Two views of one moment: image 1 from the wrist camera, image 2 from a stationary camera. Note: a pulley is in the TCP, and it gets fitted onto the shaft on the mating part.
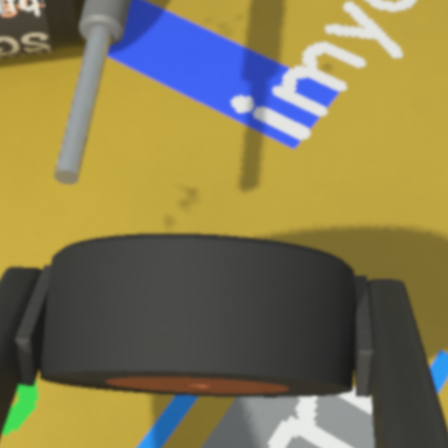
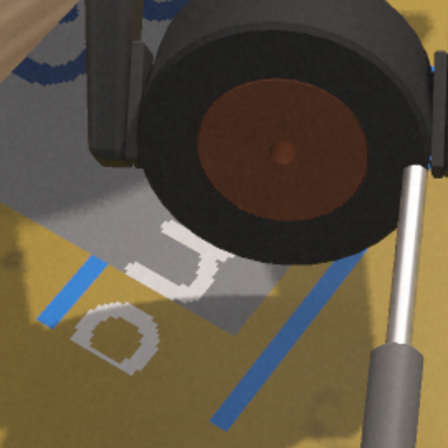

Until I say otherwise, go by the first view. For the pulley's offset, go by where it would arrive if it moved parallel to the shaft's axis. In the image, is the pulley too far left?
No

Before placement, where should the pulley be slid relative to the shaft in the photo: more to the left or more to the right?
It should be slid more to the left.

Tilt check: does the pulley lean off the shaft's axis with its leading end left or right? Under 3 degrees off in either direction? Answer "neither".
Left

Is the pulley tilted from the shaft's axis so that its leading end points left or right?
Left

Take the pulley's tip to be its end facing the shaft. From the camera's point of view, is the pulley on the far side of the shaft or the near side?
The far side

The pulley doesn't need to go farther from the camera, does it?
No, it doesn't.

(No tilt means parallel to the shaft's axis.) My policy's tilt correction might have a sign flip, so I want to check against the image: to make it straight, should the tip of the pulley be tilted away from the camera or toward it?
The tip should be tilted away from the camera.
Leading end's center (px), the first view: (204, 264)
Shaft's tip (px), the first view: (66, 177)
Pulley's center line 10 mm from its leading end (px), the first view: (200, 340)
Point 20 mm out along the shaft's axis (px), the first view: (34, 309)
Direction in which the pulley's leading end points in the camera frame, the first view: [0.03, -0.95, 0.30]
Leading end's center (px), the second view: (283, 152)
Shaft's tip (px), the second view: (415, 172)
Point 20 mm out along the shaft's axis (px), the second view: (427, 50)
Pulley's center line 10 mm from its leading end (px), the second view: (290, 112)
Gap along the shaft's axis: 7.2 mm
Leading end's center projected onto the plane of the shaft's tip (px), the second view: (276, 196)
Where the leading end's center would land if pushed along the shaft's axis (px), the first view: (210, 219)

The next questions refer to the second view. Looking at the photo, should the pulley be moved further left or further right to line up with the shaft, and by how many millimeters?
Further right, 17.8 mm

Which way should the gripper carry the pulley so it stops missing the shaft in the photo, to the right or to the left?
It should carry it to the right.

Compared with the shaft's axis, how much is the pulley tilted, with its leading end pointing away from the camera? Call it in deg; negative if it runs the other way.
-21.7

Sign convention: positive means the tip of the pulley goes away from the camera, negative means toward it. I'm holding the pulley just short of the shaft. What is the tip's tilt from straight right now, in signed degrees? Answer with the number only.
-21.7
